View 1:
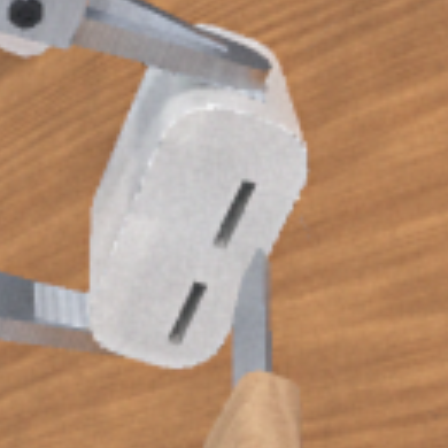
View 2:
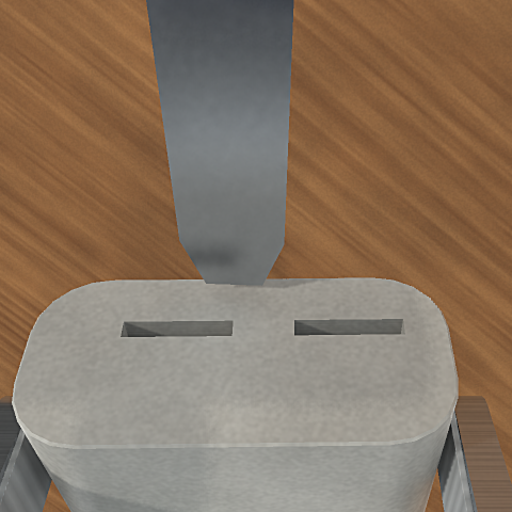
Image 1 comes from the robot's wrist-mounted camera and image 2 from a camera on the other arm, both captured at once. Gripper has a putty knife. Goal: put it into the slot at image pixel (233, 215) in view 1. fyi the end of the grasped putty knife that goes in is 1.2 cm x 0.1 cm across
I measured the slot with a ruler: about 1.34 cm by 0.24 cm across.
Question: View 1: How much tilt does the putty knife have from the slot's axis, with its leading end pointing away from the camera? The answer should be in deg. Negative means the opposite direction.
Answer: 0
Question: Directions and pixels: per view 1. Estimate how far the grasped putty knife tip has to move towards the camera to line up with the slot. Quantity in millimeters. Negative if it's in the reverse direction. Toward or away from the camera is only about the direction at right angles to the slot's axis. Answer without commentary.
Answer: 9
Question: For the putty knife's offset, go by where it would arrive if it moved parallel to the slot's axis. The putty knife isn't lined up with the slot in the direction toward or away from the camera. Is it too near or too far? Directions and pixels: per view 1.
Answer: Too far
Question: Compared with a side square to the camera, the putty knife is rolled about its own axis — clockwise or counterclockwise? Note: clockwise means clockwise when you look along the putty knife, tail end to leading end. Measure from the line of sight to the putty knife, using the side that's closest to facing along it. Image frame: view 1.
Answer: Clockwise
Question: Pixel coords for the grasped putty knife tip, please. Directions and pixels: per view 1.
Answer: (251, 263)
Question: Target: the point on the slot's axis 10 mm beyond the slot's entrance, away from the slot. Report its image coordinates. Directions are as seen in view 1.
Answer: (238, 244)
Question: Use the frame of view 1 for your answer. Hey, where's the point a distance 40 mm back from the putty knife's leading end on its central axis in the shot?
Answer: (251, 410)
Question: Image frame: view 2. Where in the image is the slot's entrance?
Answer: (177, 328)
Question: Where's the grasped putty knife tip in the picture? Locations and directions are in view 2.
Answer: (234, 283)
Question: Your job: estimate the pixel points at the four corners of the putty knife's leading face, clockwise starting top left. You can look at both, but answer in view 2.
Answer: (206, 280), (262, 282), (262, 285), (206, 283)
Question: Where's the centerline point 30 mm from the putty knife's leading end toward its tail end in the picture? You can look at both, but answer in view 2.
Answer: (224, 72)
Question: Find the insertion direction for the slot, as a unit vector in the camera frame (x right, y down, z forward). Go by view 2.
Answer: [0.00, 0.65, 0.76]
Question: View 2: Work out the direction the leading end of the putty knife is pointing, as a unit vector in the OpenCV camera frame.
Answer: [-0.06, 0.59, 0.81]
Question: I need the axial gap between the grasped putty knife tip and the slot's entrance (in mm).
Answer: 2 mm
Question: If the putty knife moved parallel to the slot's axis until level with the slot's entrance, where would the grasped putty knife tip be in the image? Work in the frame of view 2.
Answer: (235, 292)
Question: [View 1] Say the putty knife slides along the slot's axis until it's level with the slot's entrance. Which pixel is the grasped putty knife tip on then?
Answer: (250, 258)
